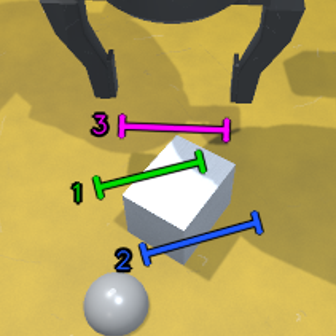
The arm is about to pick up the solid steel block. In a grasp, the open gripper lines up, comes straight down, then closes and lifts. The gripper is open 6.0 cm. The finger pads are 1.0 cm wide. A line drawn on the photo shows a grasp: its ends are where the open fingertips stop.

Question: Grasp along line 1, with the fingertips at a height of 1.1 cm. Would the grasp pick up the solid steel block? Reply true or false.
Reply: false
